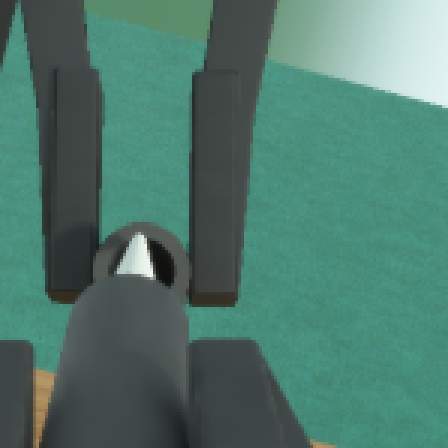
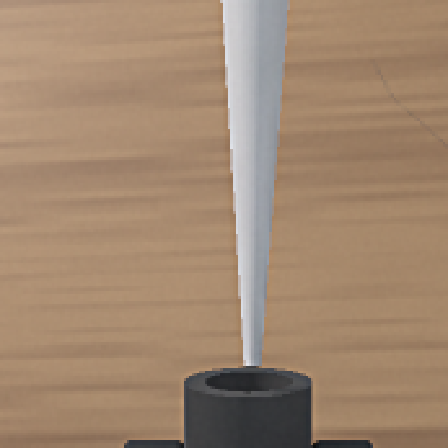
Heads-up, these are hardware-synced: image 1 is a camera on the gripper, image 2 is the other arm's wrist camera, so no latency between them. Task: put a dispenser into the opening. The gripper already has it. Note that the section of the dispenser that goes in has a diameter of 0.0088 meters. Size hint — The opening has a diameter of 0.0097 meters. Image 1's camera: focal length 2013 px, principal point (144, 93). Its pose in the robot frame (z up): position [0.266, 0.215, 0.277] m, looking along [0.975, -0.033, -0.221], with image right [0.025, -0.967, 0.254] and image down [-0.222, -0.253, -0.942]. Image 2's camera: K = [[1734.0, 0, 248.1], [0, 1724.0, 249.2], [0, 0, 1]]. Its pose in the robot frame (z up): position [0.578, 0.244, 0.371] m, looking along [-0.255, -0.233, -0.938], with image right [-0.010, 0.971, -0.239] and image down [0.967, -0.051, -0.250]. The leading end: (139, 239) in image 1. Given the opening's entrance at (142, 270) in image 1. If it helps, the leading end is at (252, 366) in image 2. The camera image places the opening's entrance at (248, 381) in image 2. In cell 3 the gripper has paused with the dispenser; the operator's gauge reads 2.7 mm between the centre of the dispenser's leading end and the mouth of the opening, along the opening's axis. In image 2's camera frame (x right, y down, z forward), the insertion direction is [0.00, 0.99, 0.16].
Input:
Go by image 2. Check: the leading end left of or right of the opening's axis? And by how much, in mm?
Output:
0.5 mm right
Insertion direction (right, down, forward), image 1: [0.01, 0.19, 0.98]
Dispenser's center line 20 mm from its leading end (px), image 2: (254, 184)
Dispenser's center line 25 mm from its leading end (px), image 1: (134, 279)
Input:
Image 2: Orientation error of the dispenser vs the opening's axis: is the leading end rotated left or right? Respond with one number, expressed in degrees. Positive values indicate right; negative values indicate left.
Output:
-1
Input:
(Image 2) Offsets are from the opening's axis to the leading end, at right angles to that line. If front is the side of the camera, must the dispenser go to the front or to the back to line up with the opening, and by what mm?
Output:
To the back, 4.2 mm.
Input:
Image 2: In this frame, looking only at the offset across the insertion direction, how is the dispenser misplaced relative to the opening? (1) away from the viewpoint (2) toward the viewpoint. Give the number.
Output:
2
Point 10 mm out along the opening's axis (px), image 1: (141, 263)
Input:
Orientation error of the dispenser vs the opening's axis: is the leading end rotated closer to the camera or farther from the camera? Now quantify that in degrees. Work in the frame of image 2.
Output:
19 degrees closer
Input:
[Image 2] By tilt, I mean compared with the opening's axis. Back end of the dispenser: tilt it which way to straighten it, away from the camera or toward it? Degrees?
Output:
Toward the camera, 19°
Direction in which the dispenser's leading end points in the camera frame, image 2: [-0.01, 0.98, -0.17]
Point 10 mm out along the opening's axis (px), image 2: (248, 292)
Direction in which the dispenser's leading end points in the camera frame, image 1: [0.02, -0.14, 0.99]
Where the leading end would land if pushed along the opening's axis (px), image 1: (139, 241)
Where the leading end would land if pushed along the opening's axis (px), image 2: (252, 390)
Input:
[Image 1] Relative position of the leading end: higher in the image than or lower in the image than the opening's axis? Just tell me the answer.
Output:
Higher
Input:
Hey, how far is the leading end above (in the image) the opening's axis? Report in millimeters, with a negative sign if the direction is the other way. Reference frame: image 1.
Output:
4.2
